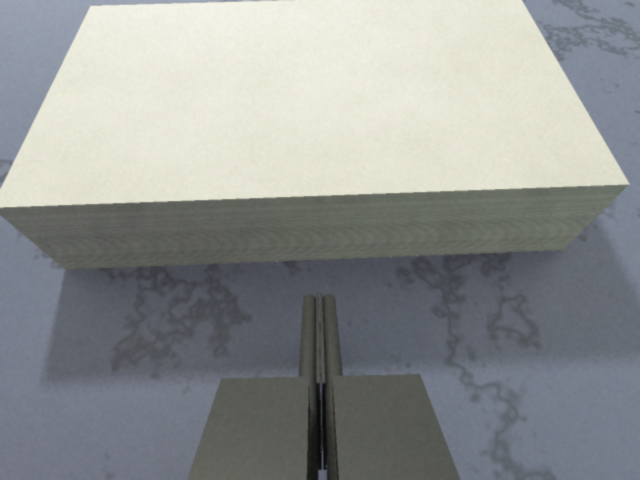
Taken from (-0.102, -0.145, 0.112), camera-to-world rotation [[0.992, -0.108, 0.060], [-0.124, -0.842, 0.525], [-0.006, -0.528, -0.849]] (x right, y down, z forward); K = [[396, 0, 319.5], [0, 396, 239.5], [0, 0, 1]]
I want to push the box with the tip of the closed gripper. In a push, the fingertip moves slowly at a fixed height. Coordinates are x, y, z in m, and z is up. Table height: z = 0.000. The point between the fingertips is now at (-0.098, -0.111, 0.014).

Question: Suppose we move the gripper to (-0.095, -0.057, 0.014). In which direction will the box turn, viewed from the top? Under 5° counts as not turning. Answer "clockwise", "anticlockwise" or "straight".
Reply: straight

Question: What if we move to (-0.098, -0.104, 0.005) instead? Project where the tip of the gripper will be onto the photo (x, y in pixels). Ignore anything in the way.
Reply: (316, 313)
